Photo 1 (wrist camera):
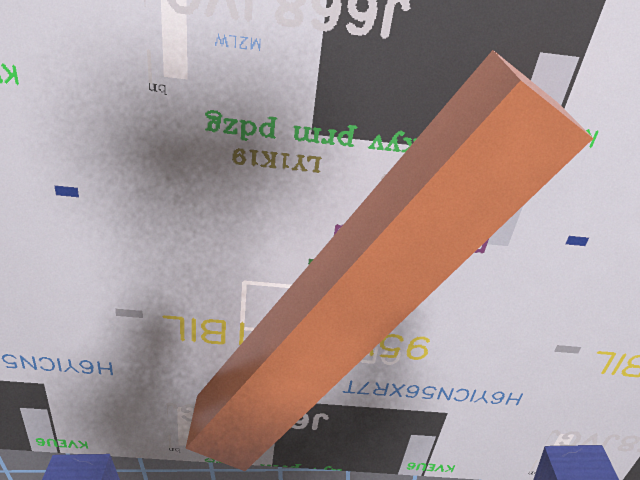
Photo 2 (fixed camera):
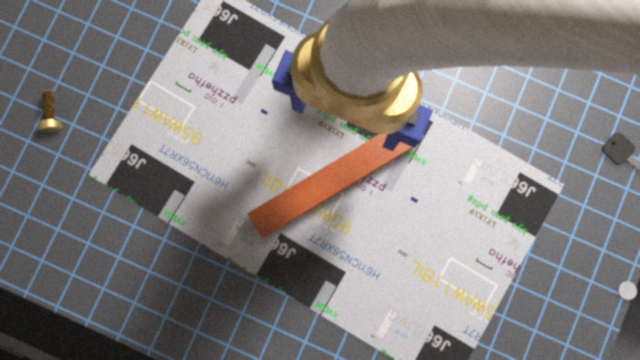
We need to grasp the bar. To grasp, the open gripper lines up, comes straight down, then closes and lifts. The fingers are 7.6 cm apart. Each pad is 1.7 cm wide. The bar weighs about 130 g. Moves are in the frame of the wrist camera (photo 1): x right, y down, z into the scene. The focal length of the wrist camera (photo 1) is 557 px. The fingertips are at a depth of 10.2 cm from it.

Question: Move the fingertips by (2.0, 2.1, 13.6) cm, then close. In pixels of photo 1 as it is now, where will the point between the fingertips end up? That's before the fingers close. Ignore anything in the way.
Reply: (369, 391)

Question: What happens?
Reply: A finger hits the bar on the way in.
